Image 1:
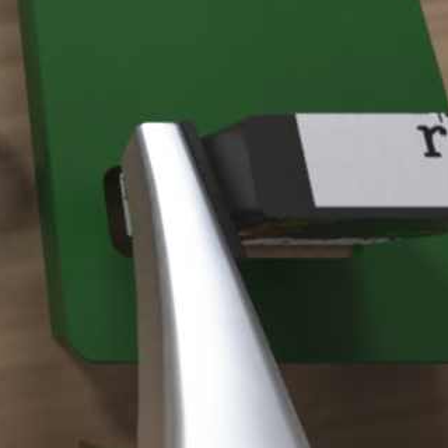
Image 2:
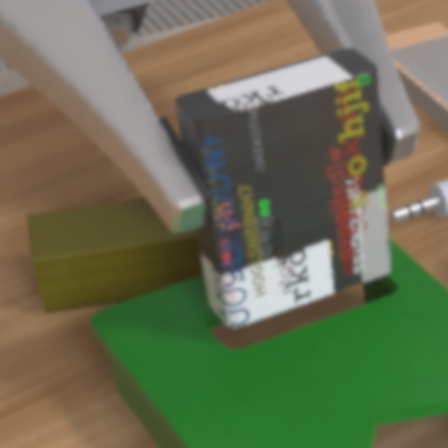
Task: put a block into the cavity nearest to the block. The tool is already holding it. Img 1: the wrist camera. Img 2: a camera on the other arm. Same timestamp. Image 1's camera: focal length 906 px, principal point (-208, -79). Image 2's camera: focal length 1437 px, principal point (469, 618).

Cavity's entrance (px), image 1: (232, 210)
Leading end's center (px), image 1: (244, 205)
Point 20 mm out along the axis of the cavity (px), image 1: (291, 196)
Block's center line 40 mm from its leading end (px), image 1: (390, 171)
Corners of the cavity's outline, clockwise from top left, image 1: (100, 165), (348, 164), (370, 257), (112, 258)
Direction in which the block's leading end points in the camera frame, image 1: [0.01, 0.39, 0.92]
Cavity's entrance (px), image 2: (302, 304)
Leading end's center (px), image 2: (301, 286)
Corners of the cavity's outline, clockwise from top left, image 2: (200, 318), (370, 259), (403, 290), (230, 352)
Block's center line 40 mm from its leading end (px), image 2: (280, 109)
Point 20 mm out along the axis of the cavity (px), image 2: (293, 222)
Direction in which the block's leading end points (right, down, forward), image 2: [0.02, 0.69, 0.72]
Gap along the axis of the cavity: 4.6 mm
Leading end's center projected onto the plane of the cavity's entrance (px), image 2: (303, 305)
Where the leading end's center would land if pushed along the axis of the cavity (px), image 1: (231, 208)
